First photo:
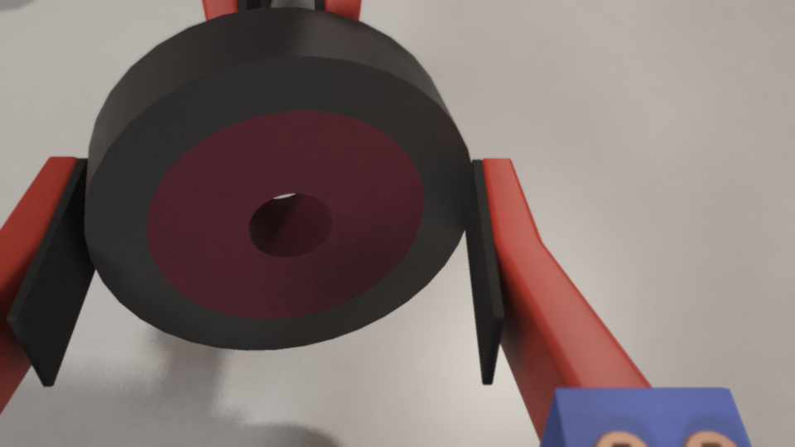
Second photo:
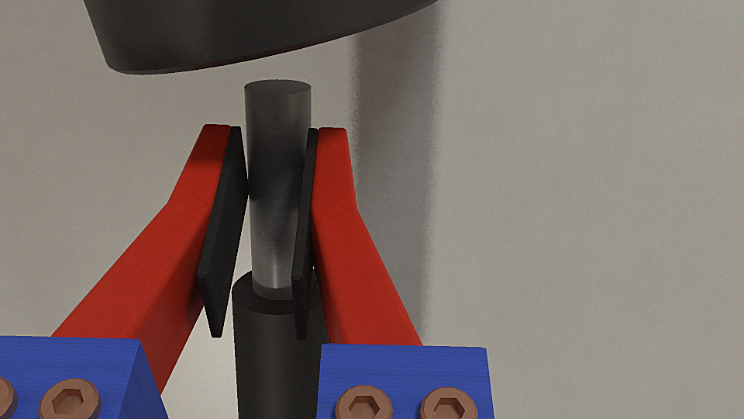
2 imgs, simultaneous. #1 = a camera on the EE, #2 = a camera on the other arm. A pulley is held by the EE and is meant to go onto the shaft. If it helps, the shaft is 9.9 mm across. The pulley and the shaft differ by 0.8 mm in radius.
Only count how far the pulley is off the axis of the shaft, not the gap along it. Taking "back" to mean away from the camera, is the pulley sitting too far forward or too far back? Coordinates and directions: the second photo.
too far back

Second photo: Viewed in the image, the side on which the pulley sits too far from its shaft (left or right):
Right

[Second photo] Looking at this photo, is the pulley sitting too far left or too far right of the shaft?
It's sitting too far right.

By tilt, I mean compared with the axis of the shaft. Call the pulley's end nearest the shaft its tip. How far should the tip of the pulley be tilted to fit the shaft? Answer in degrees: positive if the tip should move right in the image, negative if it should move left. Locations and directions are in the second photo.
-13°

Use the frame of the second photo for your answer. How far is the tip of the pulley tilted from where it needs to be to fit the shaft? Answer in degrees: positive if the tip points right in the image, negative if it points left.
+13°
